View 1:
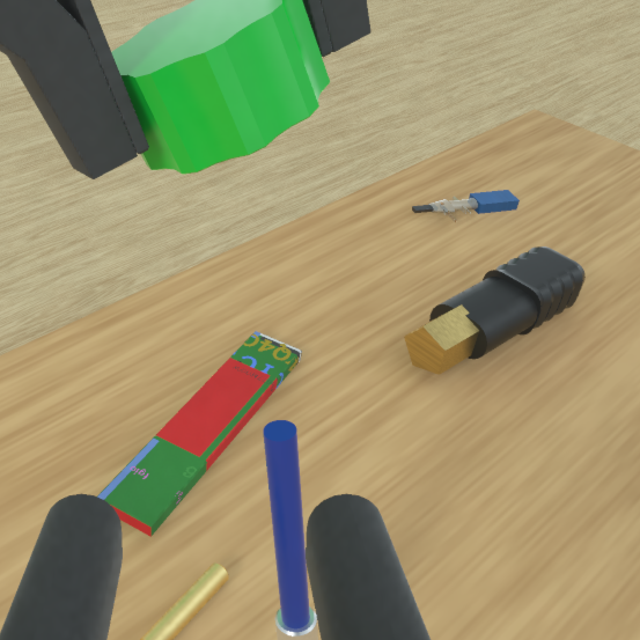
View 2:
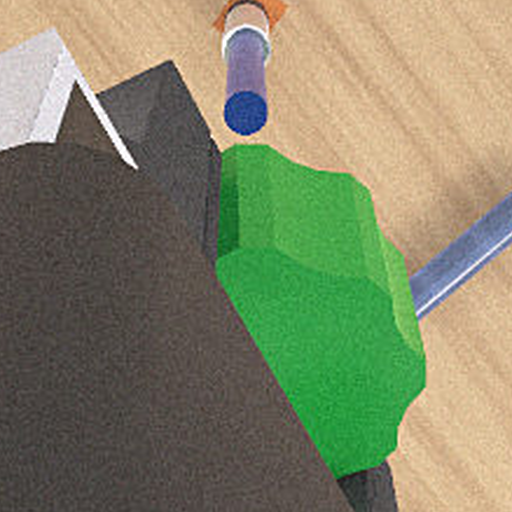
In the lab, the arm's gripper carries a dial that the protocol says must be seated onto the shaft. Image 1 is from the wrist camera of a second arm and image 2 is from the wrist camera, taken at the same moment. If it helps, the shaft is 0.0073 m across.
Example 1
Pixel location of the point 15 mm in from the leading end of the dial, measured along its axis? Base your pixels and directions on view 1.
(199, 37)
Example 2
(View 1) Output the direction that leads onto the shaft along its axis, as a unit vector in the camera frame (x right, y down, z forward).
[0.11, 0.83, 0.55]
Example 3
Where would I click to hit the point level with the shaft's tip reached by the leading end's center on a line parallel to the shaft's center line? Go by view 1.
(265, 431)
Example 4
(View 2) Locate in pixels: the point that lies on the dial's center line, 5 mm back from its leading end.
(242, 311)
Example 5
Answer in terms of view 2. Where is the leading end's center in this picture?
(241, 281)
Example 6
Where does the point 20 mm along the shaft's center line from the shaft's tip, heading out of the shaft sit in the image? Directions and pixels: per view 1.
(273, 353)
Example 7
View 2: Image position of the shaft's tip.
(245, 113)
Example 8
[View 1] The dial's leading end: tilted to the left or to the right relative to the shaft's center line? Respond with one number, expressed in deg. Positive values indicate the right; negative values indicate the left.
+17
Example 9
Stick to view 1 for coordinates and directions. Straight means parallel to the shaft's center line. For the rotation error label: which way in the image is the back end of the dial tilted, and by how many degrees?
Left, 17°
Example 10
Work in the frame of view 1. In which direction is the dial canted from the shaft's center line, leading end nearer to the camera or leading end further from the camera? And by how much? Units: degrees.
further, 3°
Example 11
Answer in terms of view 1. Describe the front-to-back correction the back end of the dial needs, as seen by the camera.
Leaning away from the camera
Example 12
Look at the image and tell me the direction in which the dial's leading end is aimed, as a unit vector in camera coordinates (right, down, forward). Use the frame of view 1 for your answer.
[0.39, 0.74, 0.54]
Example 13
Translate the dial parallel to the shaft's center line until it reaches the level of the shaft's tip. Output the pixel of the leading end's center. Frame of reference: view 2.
(243, 131)
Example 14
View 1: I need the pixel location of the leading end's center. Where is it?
(235, 120)
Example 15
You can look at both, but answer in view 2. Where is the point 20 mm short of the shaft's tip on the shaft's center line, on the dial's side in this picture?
(245, 142)
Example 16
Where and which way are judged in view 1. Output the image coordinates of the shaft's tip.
(279, 430)
